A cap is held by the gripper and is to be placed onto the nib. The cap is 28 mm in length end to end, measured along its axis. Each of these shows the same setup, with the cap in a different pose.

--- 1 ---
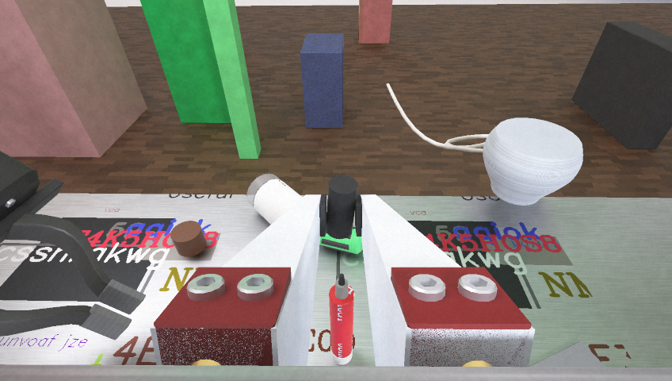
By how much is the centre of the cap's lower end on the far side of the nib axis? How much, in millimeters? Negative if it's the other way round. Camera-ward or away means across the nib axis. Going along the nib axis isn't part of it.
0.2

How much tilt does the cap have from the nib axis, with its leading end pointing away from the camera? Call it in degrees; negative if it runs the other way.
0

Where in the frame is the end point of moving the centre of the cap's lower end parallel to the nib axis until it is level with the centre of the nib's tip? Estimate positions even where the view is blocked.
[339, 274]

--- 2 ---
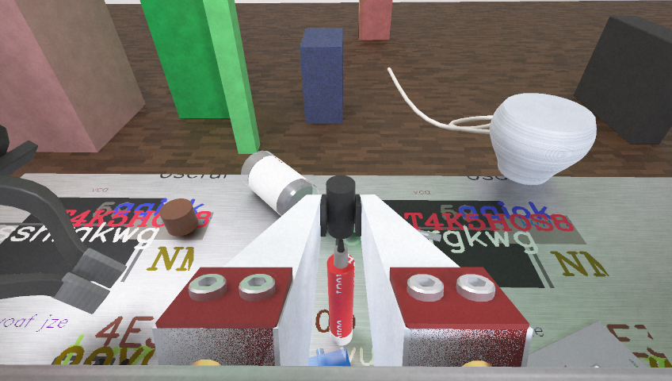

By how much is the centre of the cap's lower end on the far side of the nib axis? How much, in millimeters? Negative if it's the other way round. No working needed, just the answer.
0.0

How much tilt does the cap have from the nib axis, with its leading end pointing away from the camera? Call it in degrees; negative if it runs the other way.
0

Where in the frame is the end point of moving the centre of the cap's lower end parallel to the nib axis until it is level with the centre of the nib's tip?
[340, 240]

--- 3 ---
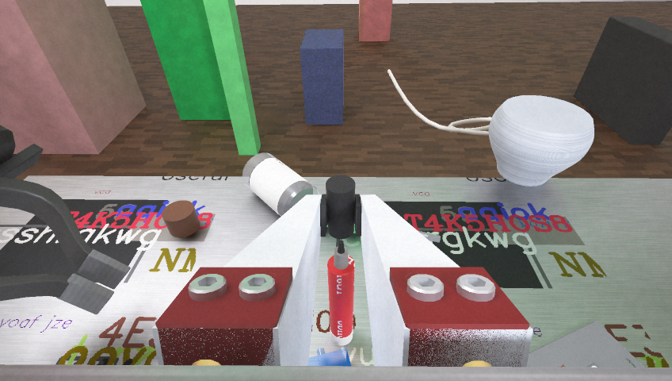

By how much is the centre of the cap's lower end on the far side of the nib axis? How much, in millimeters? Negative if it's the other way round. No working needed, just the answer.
-1.7

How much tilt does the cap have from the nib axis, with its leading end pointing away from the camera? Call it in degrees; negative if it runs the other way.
0

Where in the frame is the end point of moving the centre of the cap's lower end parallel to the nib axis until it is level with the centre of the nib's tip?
[341, 244]
